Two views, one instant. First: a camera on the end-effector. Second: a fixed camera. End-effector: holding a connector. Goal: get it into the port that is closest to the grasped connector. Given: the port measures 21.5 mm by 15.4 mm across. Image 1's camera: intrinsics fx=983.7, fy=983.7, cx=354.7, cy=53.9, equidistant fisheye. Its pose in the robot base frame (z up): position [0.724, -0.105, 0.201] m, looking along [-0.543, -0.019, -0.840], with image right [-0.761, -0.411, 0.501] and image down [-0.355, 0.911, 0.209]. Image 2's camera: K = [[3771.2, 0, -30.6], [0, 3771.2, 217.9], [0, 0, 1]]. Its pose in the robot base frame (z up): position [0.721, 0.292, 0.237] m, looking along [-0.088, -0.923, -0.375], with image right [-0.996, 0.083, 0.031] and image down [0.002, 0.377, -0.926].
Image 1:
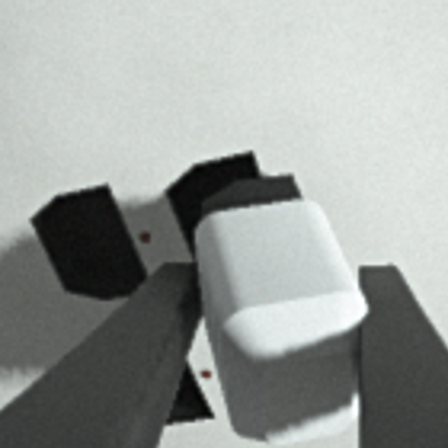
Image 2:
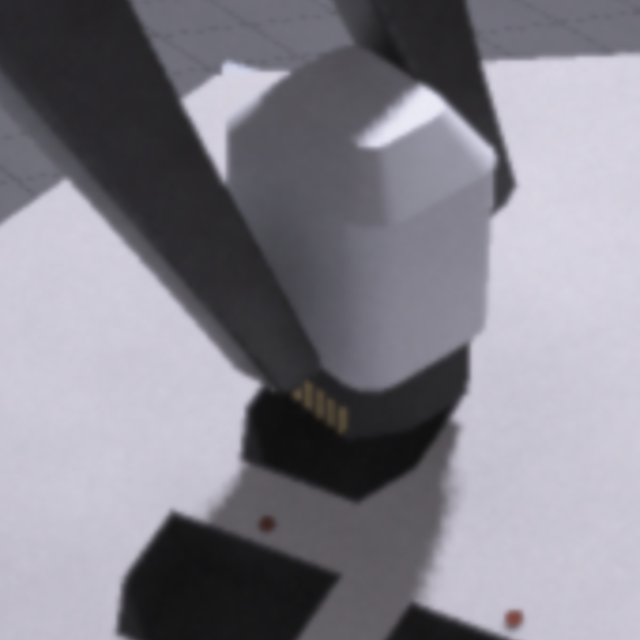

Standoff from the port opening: 4.3 mm
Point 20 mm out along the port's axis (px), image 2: (292, 309)
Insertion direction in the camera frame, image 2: [0.30, 0.65, 0.70]
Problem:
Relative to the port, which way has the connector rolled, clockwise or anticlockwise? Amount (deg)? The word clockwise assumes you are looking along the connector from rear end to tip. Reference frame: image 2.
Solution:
15 deg clockwise
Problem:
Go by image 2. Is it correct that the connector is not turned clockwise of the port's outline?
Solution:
No
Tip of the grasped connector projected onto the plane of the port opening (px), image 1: (251, 218)
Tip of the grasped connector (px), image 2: (353, 376)
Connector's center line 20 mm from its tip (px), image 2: (356, 234)
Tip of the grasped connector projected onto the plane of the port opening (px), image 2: (362, 401)
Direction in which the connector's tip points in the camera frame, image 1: [-0.28, -0.42, 0.86]
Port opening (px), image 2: (337, 426)
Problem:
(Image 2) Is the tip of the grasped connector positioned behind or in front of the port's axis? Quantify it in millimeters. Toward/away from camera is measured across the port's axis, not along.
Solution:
2.1 mm behind
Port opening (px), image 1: (226, 219)
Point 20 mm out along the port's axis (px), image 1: (211, 292)
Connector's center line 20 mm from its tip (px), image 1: (276, 312)
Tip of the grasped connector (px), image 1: (249, 232)
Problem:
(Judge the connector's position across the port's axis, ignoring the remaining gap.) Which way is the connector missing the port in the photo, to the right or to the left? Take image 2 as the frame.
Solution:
It's missing it to the right.
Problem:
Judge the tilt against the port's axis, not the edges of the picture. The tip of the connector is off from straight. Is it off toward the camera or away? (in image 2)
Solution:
toward
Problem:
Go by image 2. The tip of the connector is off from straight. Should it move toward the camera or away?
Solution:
away
